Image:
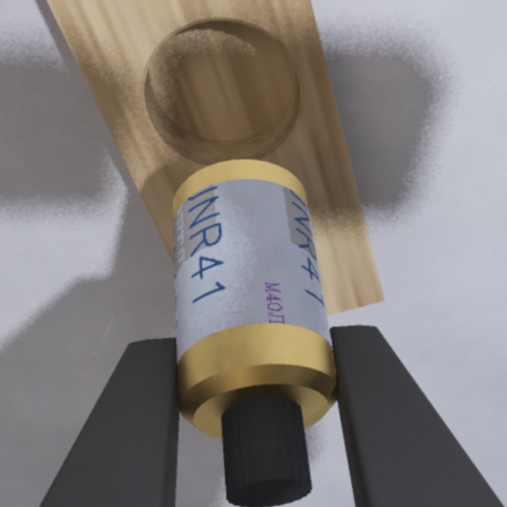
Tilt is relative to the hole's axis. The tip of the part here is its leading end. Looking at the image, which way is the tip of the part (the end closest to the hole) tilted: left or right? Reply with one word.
left

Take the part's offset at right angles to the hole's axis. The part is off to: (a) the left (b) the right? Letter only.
b

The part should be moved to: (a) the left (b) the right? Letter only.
a

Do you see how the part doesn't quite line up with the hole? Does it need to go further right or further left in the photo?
It needs to go further left.

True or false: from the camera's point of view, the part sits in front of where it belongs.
False

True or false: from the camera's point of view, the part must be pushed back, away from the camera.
False

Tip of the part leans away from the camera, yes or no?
No

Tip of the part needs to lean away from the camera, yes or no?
Yes

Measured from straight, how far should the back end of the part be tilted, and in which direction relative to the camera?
17°, toward the camera
